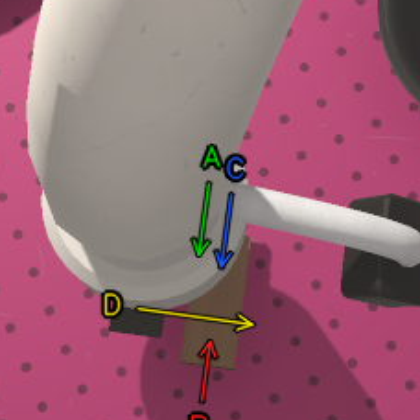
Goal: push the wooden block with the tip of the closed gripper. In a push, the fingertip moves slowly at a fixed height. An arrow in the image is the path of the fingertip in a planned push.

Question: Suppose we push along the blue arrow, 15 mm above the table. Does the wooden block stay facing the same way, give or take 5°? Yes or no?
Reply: Yes
